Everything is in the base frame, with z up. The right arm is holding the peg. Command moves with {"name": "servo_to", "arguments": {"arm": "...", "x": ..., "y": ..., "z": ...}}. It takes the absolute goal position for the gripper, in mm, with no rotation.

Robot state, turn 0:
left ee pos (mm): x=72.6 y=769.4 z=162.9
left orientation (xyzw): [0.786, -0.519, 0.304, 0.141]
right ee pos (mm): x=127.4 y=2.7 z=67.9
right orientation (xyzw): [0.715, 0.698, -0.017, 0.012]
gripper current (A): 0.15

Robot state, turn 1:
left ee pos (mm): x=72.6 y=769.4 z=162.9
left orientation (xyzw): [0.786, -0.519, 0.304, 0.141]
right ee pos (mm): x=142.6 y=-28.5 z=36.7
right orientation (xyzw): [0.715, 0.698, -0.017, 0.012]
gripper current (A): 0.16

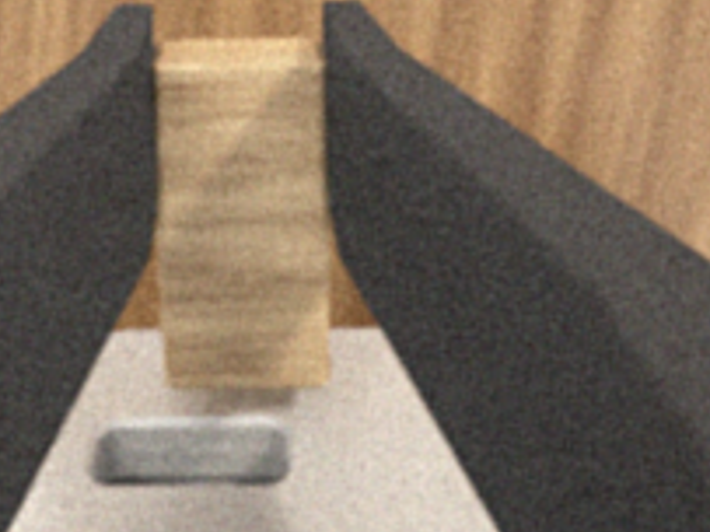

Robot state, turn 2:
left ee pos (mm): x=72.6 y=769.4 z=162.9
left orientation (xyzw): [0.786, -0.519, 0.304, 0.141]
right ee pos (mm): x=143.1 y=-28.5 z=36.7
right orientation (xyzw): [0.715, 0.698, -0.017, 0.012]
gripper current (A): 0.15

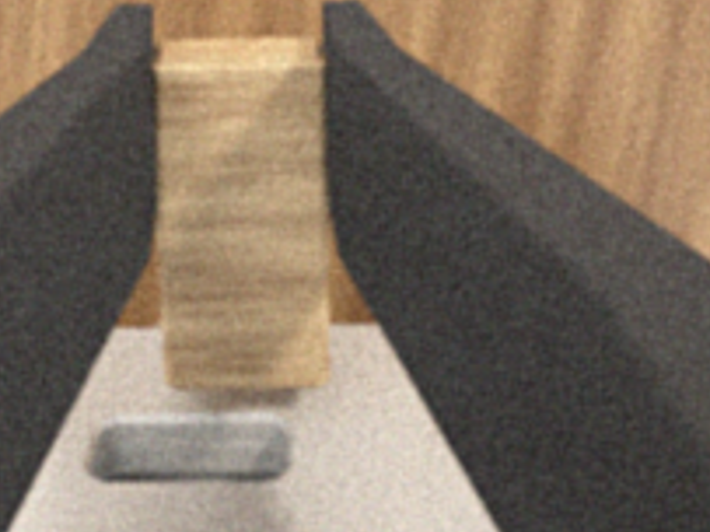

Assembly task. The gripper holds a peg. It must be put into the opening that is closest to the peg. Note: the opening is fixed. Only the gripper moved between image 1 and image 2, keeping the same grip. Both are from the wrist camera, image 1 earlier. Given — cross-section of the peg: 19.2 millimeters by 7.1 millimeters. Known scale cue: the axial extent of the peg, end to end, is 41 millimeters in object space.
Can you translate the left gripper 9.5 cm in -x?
{"name": "servo_to", "arguments": {"arm": "left", "x": -22.4, "y": 769.4, "z": 162.9}}
